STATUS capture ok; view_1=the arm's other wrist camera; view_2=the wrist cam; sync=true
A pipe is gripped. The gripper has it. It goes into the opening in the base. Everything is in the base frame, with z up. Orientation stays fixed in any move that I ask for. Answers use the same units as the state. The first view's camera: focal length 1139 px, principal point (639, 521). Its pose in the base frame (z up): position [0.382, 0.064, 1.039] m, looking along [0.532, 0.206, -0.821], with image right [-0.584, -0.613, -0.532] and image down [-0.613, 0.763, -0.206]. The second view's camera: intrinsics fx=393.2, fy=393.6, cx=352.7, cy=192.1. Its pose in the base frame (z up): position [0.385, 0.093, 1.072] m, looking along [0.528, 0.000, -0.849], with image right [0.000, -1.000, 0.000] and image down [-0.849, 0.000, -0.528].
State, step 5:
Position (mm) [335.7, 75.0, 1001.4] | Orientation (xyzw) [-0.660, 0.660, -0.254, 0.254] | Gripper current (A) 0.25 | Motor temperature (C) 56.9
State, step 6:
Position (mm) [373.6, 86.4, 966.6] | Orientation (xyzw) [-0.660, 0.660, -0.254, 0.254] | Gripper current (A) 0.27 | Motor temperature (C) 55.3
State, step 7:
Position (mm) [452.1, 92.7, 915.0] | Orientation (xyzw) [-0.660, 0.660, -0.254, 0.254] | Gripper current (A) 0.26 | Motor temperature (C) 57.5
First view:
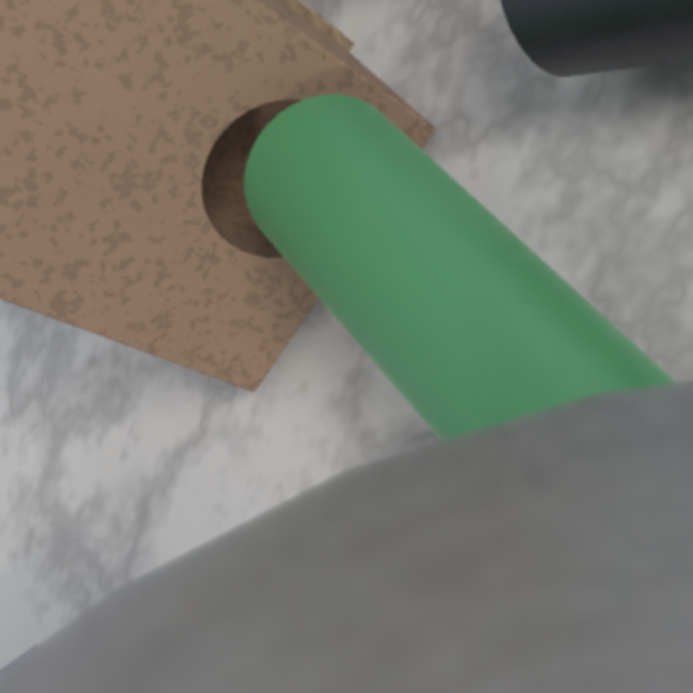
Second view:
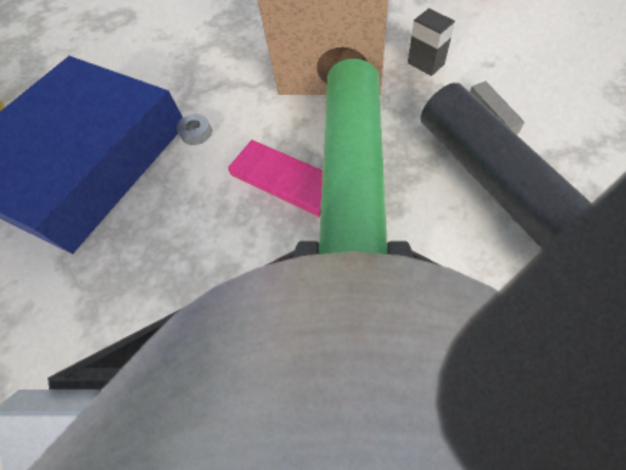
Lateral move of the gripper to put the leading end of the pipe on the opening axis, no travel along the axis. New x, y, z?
[452.1, 98.6, 915.2]

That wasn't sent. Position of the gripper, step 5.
[335.7, 75.0, 1001.4]

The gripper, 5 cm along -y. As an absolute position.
[452.1, 42.7, 915.0]
